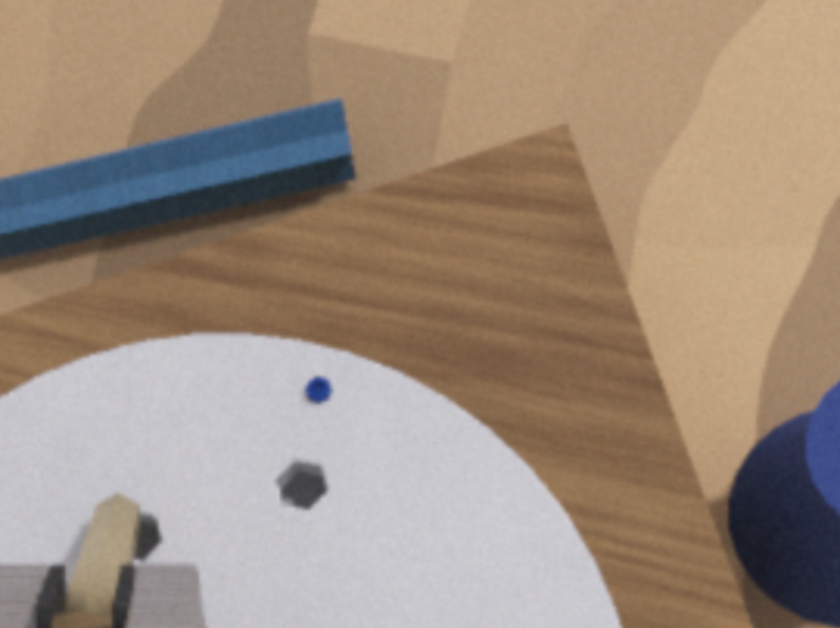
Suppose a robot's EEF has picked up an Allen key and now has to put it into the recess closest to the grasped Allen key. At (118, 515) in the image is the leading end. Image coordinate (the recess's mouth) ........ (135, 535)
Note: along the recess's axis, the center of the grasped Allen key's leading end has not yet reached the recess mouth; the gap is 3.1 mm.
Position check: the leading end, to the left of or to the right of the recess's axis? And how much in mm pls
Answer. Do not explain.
2.2 mm left
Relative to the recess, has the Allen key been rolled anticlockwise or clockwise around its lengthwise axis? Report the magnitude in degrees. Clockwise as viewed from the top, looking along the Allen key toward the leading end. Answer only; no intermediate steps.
17.4° clockwise
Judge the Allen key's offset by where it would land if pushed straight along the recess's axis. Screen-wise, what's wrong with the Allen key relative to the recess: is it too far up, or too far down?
It's too far up on the screen.
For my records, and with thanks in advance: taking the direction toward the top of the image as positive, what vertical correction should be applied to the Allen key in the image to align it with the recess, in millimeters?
-2.6 mm
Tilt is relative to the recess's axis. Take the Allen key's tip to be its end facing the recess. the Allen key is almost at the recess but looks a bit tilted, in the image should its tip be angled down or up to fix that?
its tip should be angled down.
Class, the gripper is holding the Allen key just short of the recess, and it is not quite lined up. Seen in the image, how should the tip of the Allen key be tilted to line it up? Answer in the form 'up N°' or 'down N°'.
down 29.8°
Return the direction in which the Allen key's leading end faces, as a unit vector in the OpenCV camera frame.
[0.02, -0.29, 0.96]
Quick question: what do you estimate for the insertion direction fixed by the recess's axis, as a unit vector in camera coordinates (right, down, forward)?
[0.21, 0.21, 0.95]
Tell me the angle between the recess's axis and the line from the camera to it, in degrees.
20.8
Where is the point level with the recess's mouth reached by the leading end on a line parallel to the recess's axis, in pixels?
(123, 521)
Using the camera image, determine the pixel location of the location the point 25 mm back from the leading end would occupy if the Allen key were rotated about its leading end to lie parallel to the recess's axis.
(75, 467)
